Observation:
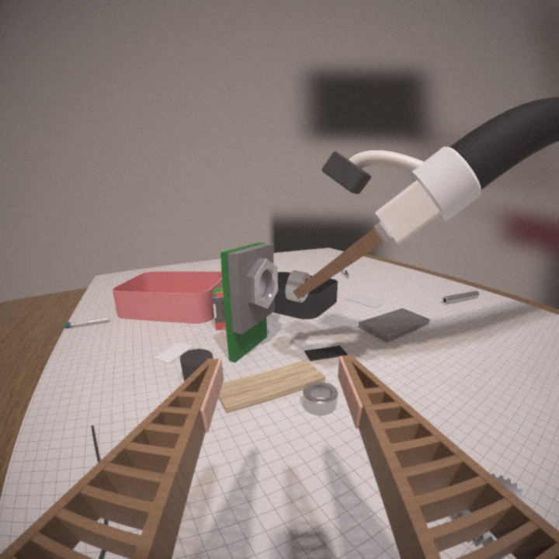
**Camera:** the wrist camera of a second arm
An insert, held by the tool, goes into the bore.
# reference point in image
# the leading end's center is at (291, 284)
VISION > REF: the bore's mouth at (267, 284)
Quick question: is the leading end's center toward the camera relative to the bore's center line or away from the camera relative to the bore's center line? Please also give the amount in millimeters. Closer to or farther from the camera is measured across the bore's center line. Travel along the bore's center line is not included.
Hard to tell from this view: probably between 4 mm toward and 6 mm away. I'd look again from closer, or from another side.
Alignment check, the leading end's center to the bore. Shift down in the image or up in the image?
Down
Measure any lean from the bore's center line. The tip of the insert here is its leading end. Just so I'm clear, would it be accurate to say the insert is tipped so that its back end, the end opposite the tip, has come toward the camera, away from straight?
No
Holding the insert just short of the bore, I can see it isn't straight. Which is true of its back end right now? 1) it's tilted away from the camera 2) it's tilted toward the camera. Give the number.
1
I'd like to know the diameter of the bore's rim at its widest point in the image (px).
29 px
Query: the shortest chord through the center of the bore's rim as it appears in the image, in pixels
14 px
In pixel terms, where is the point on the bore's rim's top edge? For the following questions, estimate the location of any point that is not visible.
(269, 270)
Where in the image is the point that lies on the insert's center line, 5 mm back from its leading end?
(296, 285)
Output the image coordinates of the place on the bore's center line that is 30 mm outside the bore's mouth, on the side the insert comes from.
(291, 287)
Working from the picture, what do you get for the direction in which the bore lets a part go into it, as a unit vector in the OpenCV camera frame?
[-0.89, -0.12, 0.43]
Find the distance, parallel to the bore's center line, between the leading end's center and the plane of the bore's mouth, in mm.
31 mm
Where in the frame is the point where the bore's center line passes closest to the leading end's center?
(292, 288)
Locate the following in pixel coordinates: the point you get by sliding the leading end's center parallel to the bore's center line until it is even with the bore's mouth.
(266, 281)
